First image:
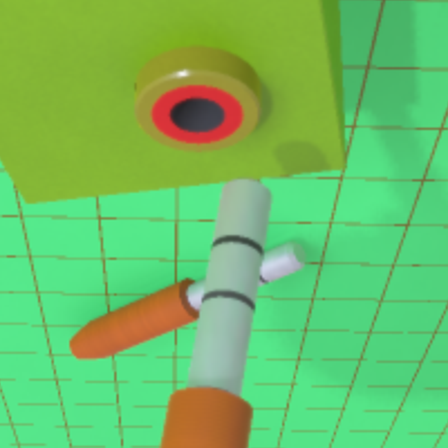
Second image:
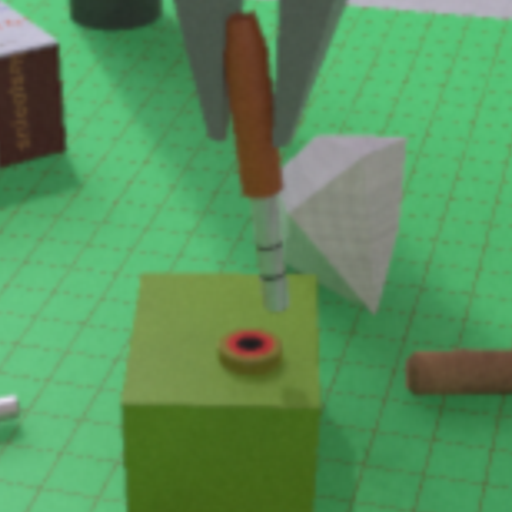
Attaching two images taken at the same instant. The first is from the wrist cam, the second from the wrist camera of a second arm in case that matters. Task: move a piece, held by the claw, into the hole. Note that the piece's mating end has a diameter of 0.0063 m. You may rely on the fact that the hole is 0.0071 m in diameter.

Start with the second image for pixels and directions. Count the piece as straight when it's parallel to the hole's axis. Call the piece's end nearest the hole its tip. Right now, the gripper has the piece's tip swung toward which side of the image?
Right
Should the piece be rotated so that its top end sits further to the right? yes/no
yes
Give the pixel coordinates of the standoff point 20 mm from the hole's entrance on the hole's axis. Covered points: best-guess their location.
(252, 270)
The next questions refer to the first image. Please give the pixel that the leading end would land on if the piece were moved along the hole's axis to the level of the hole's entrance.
(247, 116)
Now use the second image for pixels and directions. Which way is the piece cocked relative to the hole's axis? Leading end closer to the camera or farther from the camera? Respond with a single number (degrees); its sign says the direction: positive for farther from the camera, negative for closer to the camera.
-2.4
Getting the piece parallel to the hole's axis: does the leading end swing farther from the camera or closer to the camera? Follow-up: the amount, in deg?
Farther, 2.4 deg
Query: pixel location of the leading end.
(276, 308)
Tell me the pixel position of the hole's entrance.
(250, 343)
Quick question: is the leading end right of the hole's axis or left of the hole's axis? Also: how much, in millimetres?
Right, 6.2 mm
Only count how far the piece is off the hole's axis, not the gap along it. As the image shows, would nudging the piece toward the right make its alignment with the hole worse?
Yes
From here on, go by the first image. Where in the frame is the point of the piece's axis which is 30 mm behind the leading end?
(211, 406)
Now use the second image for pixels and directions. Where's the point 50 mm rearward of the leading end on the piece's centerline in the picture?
(251, 101)
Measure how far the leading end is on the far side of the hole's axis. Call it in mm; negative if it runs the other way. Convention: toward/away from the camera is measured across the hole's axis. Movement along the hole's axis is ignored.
-1.4
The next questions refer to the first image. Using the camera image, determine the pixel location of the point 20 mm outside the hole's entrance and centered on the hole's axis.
(195, 251)
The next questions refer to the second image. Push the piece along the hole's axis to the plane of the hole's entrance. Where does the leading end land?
(275, 347)
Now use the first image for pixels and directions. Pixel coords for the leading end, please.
(248, 188)
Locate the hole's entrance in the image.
(197, 115)
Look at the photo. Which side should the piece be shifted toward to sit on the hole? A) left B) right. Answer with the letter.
A
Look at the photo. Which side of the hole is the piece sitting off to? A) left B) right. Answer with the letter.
B
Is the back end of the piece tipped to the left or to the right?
left
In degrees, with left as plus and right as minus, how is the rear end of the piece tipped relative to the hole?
+8.4°
